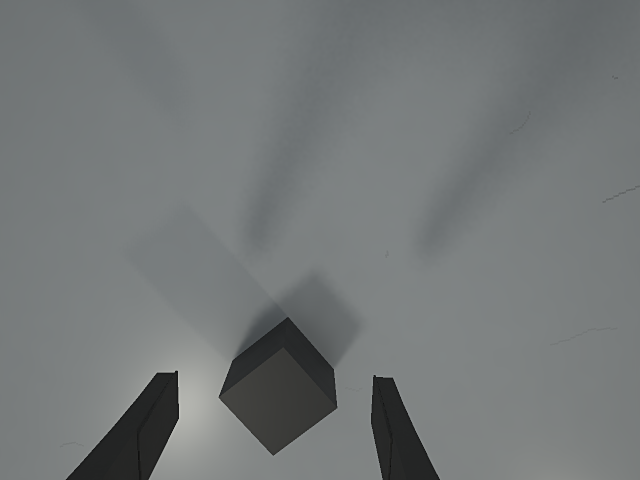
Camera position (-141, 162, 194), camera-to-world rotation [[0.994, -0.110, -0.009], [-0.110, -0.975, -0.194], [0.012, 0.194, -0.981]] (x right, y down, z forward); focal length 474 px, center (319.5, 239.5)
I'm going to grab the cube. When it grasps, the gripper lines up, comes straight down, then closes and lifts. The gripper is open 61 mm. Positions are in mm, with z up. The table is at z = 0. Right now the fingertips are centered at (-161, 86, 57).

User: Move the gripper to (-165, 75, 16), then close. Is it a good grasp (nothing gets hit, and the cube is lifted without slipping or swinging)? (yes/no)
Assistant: yes

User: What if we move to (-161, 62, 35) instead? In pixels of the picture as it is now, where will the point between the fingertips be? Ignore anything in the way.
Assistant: (288, 426)

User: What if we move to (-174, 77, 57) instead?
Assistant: (238, 425)

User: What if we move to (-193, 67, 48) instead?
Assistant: (191, 443)
